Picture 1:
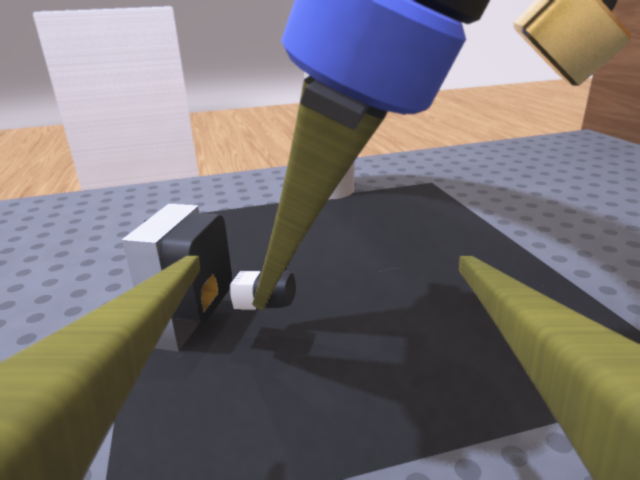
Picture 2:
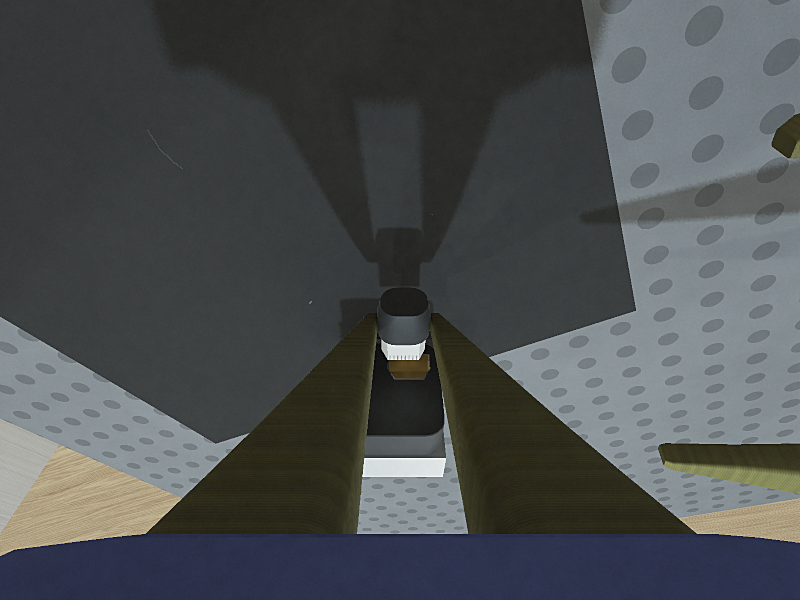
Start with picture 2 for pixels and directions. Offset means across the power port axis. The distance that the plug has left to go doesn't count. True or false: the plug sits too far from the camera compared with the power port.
False
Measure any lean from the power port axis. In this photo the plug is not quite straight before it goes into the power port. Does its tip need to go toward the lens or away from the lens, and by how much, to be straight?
Toward the lens, 6°
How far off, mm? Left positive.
3.0 mm
